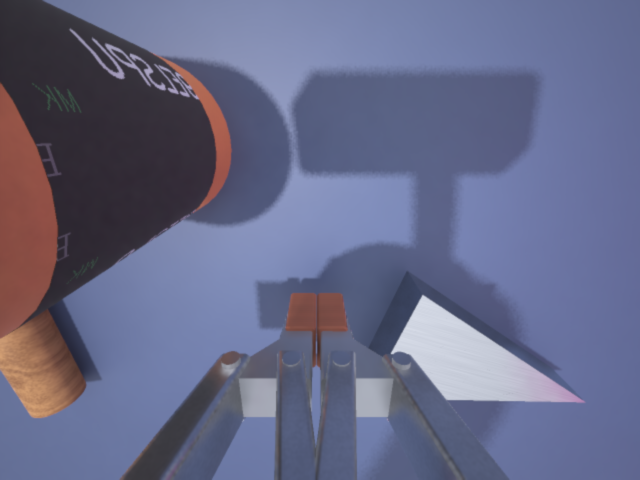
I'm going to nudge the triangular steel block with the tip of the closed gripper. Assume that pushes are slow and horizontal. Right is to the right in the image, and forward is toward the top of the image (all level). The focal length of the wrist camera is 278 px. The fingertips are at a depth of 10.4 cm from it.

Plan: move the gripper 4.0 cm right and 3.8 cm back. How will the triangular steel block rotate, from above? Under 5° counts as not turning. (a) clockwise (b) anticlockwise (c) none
b

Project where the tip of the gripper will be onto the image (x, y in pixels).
[412, 386]

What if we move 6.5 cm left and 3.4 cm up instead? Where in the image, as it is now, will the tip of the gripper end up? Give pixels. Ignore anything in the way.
[63, 393]

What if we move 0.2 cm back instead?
[316, 316]

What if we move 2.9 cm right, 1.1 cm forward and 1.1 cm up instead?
[405, 301]

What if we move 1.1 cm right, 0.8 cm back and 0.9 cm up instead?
[348, 347]

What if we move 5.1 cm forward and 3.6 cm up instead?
[314, 196]
